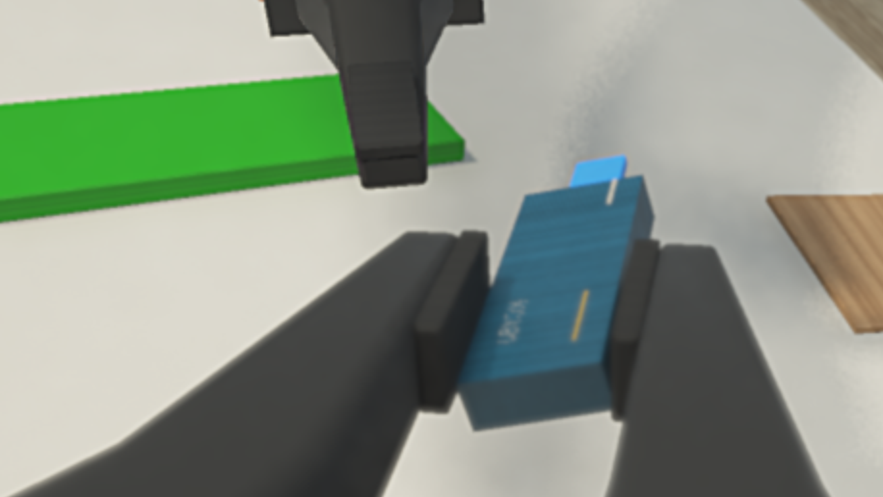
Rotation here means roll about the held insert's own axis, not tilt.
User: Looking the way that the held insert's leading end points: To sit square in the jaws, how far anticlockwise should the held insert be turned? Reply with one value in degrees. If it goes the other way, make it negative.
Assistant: -14
